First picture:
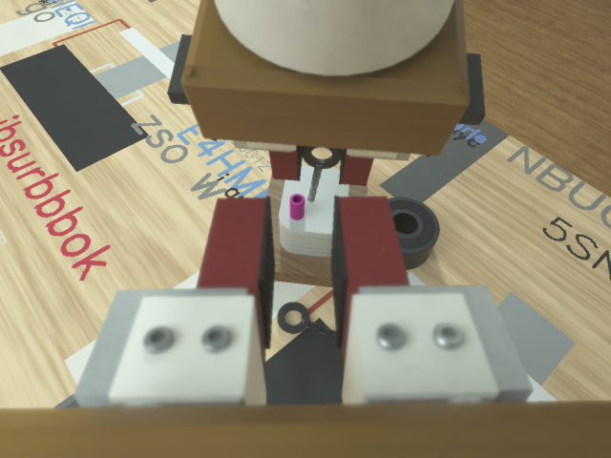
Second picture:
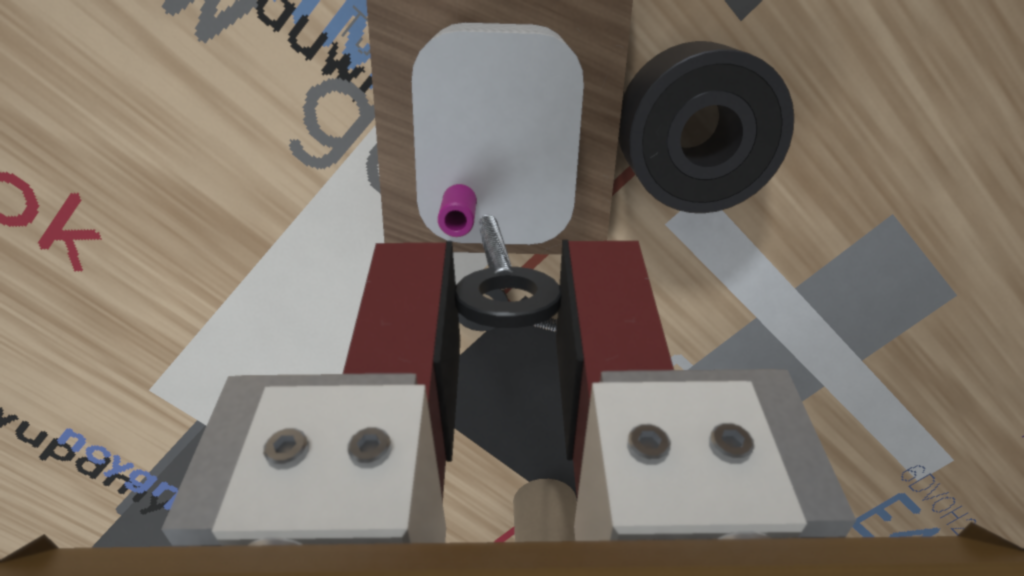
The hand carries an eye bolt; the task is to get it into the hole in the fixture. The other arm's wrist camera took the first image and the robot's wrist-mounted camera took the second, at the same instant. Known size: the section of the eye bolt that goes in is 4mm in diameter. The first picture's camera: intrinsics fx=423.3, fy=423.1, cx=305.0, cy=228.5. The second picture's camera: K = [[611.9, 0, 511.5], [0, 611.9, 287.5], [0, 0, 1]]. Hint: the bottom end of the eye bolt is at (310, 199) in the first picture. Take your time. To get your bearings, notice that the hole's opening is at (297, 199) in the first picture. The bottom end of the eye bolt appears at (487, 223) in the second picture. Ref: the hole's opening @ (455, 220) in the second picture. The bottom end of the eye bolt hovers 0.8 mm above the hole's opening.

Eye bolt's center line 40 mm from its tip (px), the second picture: (515, 320)
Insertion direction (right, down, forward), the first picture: [-0.02, 0.57, 0.82]
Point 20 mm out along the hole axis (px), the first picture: (297, 171)
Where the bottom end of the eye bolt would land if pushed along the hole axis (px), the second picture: (487, 221)
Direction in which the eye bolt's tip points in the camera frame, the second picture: [-0.13, -0.45, 0.88]
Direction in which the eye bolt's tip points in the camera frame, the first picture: [-0.14, 0.57, 0.81]
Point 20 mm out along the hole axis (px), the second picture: (447, 262)
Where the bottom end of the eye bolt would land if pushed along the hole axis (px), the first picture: (310, 200)
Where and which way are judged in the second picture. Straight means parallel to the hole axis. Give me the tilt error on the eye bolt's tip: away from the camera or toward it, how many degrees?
Away from the camera, 2°
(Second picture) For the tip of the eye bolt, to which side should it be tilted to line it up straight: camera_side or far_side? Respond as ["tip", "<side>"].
["tip", "camera_side"]
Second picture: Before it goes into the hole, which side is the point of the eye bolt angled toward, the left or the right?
It's angled toward the left.
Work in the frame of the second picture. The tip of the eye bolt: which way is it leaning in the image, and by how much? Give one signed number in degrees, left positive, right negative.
7°
